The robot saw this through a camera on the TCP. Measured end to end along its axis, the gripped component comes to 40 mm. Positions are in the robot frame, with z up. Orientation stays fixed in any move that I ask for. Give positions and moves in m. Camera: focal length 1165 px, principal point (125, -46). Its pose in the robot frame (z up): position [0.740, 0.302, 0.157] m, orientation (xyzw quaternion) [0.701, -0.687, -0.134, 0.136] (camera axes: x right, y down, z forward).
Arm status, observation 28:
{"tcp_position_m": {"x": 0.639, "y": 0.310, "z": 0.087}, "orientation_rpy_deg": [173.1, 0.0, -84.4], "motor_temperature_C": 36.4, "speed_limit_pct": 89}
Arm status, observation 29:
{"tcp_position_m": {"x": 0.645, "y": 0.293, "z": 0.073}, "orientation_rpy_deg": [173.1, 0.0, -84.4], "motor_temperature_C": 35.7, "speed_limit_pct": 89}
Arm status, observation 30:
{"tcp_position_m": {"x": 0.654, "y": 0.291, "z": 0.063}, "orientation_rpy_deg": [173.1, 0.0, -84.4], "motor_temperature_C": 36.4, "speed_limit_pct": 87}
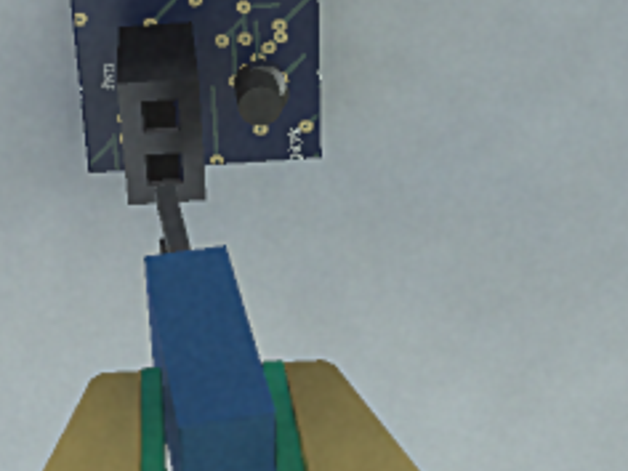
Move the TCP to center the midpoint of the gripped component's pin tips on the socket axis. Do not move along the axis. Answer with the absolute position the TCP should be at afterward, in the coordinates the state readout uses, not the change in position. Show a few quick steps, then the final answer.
Now at {"x": 0.654, "y": 0.291, "z": 0.063}
Move by {"x": 0.004, "y": 0.000, "z": 0.000}
x: 0.654 + 0.004 = 0.658
y: 0.291 + 0.000 = 0.291
z: 0.063 + 0.000 = 0.063
Answer: {"x": 0.658, "y": 0.291, "z": 0.063}
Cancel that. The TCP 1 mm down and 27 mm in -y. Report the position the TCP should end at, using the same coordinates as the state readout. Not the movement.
{"x": 0.654, "y": 0.264, "z": 0.062}
